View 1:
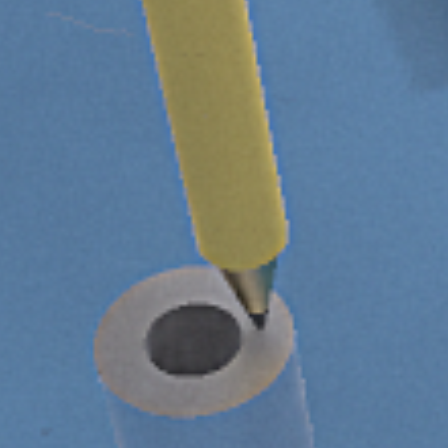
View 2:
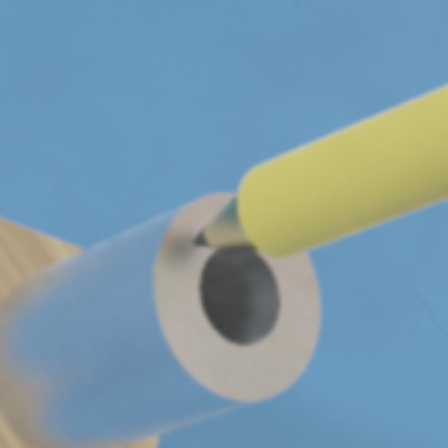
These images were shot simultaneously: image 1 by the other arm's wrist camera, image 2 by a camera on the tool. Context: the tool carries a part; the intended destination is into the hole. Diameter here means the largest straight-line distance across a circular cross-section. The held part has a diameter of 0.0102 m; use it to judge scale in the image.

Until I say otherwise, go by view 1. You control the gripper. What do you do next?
Move the part 7.9 mm left. Then push it straight in.
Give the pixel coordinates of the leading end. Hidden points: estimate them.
[260, 326]
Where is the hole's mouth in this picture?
[193, 340]
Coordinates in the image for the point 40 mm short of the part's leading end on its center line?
[202, 43]
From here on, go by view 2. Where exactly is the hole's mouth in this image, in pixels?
[240, 294]
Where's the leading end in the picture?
[196, 241]
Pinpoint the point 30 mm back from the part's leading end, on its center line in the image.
[380, 169]
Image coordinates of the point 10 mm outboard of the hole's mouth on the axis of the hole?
[298, 271]
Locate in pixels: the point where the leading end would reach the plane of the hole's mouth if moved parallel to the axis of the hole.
[196, 242]
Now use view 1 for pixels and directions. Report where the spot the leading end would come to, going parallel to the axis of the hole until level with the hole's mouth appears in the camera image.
[261, 327]
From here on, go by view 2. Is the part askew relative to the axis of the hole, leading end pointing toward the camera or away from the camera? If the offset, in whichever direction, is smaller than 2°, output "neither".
neither
